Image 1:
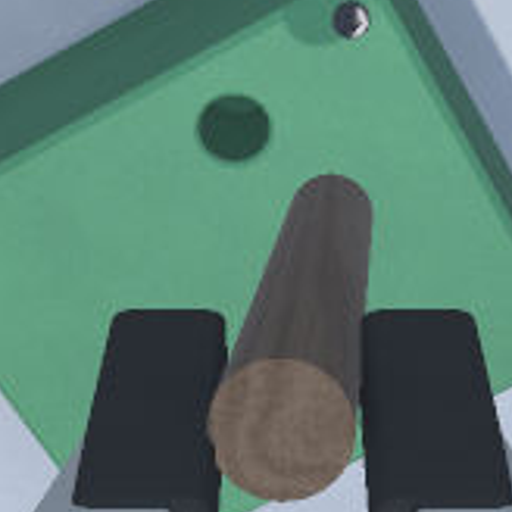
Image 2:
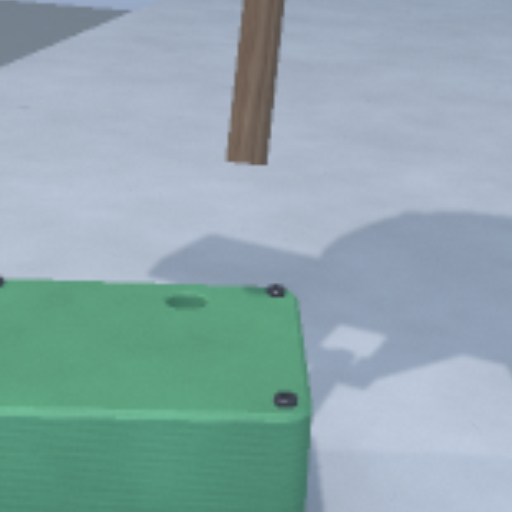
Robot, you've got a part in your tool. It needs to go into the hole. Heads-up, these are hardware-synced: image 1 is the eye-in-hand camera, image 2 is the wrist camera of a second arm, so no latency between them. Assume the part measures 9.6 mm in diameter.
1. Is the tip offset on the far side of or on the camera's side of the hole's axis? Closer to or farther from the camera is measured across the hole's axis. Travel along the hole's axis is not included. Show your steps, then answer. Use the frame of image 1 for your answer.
Image 1: tip at (331, 215), hole at (234, 130)
Image 2: tip at (246, 163), hole at (186, 300)
Let g be the gap along the axis, d the offset away from image 1's camera, and s the offset to the right in image 1
s ≈ 12.3 mm
In image 1 it looks 8.6 mm out along the axis: 0.37 g + 0.93 d - 0.08 s = 8.6
In image 2 it looks 31.3 mm out along the axis: 0.92 g - 0.32 d - 0.21 s = 31.3
Solving: g = 35.5 mm, d = -3.8 mm
Answer: camera's side

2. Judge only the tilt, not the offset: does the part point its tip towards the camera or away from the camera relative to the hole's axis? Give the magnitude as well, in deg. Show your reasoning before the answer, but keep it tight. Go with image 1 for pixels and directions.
Tip at (331, 215)
50 mm back along its center line: (305, 325)
If it were straight, that would be at (344, 462)
The difference has a component of 126.0 px towards the camera
At about 10.38 px/mm, that's 126.0 / 10.38 = 12.1 mm
Its tail end leans asin(12.1 / 50) = 14° that way, so its tip points away from the camera
Answer: away, 14°
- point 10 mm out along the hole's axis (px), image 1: (231, 157)
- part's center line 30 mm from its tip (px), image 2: (260, 34)
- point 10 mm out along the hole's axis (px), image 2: (188, 260)
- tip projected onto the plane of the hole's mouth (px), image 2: (239, 307)
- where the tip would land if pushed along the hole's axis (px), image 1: (325, 107)

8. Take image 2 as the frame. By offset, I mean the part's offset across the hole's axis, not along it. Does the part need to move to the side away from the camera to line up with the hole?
Yes

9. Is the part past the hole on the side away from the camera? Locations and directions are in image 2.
No

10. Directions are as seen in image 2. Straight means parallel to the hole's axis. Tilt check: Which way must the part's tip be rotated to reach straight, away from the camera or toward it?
The tip must be rotated 14° away from the camera.

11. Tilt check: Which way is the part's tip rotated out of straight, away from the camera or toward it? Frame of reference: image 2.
The tip is rotated 14° toward the camera.
